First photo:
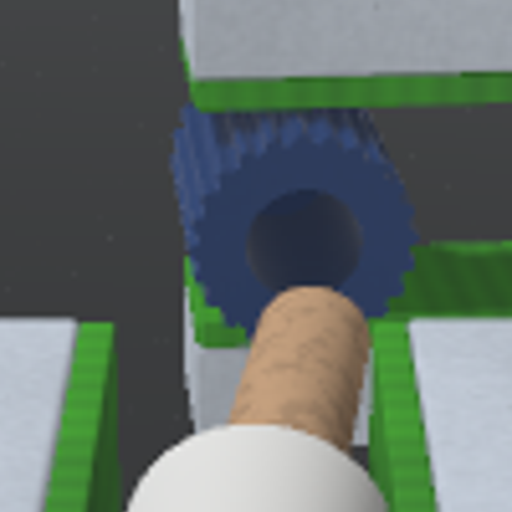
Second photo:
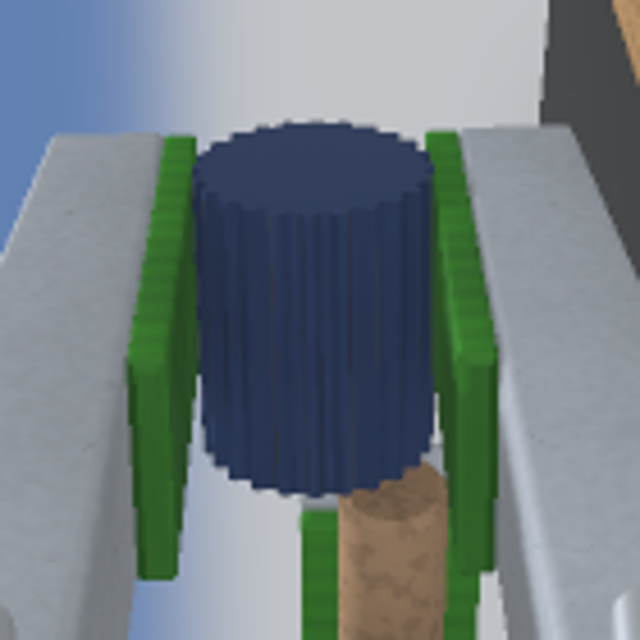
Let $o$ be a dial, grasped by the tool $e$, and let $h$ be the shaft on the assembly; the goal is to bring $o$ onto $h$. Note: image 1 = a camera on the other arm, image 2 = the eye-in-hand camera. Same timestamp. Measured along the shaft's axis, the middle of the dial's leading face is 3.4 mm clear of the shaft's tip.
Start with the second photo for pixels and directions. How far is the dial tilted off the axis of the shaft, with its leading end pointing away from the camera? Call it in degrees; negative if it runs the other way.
-13
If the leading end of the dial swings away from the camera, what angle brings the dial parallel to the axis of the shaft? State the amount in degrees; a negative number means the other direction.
13
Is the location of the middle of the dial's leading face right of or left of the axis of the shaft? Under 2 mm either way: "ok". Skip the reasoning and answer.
Left
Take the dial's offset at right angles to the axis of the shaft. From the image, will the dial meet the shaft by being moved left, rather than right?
No
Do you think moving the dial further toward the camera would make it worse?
No
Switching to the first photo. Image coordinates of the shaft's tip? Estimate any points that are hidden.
(314, 336)
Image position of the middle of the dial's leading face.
(304, 245)
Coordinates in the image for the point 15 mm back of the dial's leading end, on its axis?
(278, 167)
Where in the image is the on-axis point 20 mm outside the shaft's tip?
(342, 226)
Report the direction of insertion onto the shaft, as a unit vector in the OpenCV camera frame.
[-0.12, 0.35, -0.93]
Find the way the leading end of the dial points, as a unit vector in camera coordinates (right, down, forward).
[0.10, 0.36, -0.93]
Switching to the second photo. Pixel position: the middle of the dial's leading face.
(318, 435)
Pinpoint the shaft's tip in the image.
(393, 486)
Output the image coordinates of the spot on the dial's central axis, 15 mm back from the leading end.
(313, 213)
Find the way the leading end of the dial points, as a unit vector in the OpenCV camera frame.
[0.02, 0.94, 0.34]
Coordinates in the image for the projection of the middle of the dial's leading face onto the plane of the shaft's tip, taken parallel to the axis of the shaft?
(318, 475)
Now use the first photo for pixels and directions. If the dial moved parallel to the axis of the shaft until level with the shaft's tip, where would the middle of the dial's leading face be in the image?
(298, 264)
